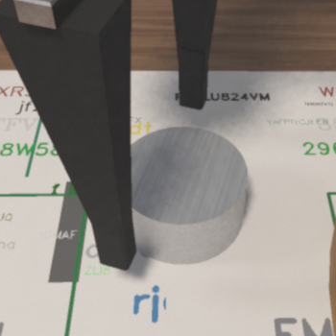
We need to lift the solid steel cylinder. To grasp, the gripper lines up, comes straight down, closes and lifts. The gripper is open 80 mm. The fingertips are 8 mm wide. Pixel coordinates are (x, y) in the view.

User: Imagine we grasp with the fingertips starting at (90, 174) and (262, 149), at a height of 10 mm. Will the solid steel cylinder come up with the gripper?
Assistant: No.
